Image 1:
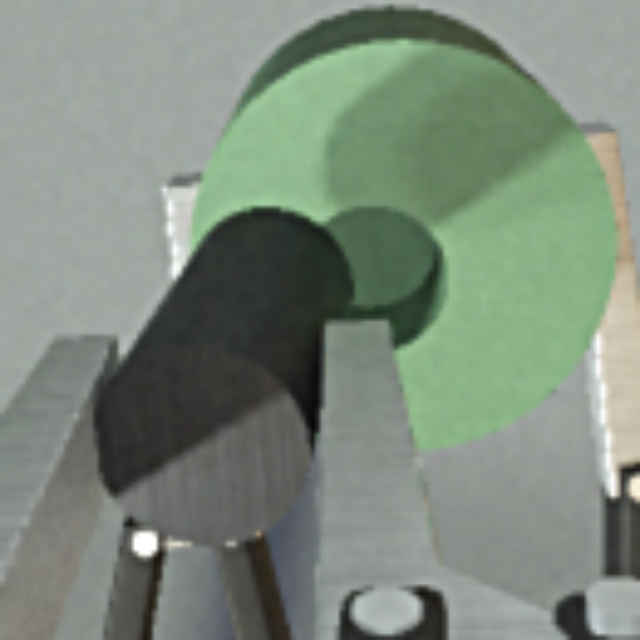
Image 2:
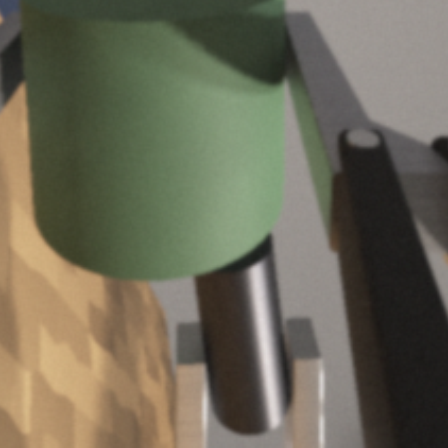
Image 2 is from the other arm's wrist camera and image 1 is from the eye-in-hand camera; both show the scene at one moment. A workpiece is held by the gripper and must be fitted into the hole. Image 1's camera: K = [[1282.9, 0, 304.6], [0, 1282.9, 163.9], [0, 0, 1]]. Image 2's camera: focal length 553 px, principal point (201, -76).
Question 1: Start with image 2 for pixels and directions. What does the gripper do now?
Swing the workpiece's back end 6° left and 3° away from the camera, pivoting on its tip. Shift the workpiece 13.6 mm left and 6.3 mm towards the camera. Then slide it straight in.
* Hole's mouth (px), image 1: (371, 280)
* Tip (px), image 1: (270, 286)
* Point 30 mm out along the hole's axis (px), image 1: (377, 351)
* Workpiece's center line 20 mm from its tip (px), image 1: (244, 345)
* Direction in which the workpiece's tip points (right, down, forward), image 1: [0.13, -0.27, 0.95]
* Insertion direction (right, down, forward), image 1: [0.03, -0.21, 0.98]
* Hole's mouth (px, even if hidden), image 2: (178, 194)
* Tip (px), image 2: (231, 242)
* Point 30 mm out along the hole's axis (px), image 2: (180, 298)
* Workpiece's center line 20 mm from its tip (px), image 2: (239, 309)
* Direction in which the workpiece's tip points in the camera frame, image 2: [-0.12, -0.99, -0.10]
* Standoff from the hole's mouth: 18.7 mm
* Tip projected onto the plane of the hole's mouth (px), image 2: (230, 178)
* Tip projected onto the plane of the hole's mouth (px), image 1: (277, 248)
